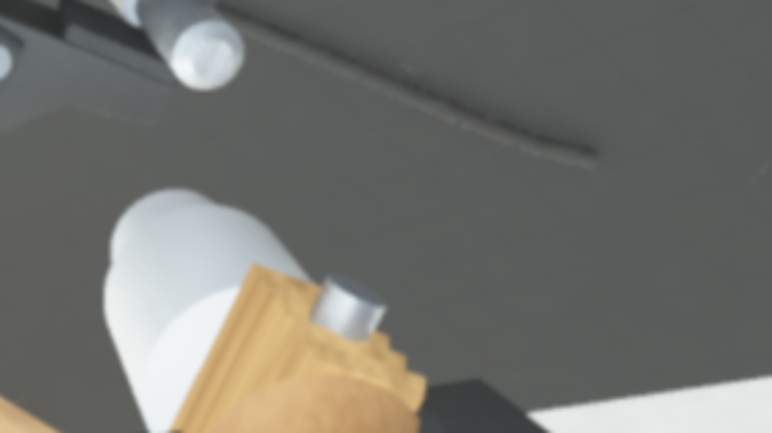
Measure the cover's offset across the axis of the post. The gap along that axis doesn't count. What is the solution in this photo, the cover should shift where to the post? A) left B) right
B
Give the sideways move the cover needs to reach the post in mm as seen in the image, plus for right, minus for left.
+5 mm
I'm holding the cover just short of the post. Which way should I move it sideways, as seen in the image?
Right.
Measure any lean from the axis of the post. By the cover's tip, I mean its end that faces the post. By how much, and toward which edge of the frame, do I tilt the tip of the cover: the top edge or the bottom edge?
6° toward the top edge
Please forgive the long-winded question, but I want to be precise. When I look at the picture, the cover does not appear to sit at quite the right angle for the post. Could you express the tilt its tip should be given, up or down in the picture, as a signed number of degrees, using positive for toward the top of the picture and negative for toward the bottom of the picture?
+6°
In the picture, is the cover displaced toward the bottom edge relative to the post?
Yes
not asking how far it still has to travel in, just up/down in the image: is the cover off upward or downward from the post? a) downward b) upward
a
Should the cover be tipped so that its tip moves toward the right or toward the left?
Its tip should move toward the left.
